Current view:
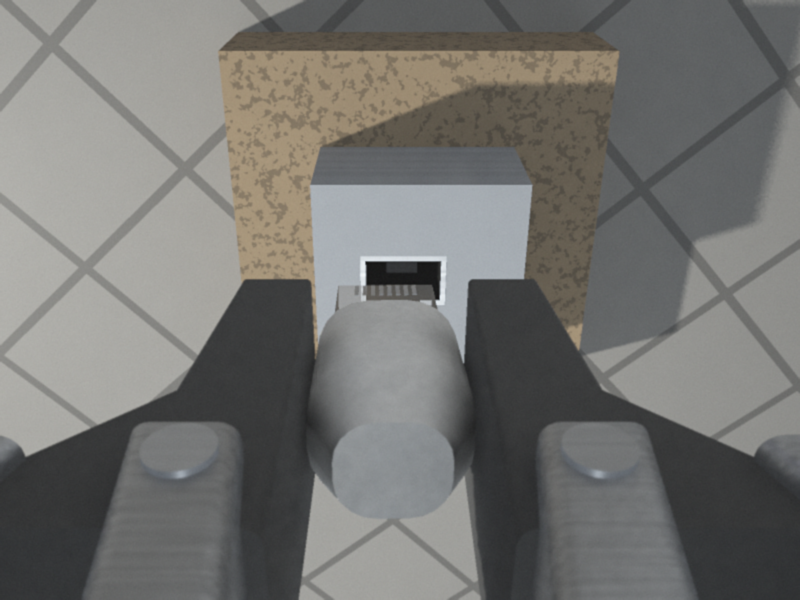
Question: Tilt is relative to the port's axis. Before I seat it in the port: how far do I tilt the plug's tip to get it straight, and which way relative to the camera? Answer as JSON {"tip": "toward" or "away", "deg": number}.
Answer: {"tip": "toward", "deg": 9}
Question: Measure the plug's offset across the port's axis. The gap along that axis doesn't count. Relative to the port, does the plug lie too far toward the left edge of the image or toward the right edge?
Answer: It lies too far toward the left edge.
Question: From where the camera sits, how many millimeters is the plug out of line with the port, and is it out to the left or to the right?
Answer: 2.6 mm, to the left
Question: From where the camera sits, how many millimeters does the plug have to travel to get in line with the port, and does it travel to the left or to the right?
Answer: 2.6 mm, to the right
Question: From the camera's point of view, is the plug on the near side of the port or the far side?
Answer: The near side.
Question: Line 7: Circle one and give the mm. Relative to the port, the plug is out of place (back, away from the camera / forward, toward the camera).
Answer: Forward, toward the camera, 9.5 mm
